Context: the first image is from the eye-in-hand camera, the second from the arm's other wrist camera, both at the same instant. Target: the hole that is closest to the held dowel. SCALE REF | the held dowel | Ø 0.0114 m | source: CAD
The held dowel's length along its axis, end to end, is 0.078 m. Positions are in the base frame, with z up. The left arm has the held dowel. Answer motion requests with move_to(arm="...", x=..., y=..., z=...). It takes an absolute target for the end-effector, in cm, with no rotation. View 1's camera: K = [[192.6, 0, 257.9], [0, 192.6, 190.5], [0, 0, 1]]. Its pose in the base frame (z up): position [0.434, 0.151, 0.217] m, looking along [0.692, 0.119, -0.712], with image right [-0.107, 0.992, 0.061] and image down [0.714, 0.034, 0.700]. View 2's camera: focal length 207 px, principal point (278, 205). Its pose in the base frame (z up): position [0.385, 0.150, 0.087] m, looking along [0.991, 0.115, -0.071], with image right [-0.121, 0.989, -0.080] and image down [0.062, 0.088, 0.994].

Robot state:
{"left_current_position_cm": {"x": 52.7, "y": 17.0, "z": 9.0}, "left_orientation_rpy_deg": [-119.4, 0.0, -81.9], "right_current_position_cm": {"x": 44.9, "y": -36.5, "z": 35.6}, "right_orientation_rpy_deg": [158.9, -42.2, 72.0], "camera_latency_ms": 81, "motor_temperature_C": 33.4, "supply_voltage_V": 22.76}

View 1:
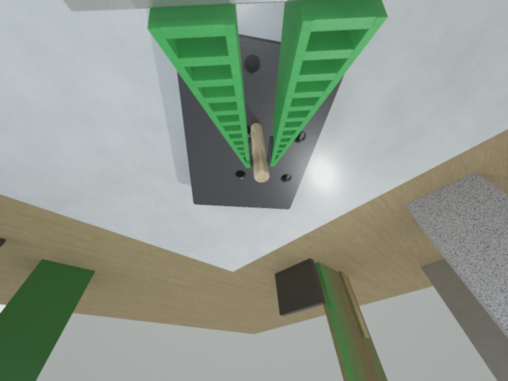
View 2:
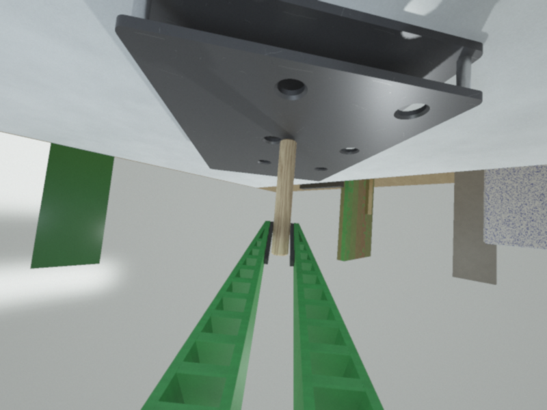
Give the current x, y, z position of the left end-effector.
{"x": 52.7, "y": 17.0, "z": 9.0}
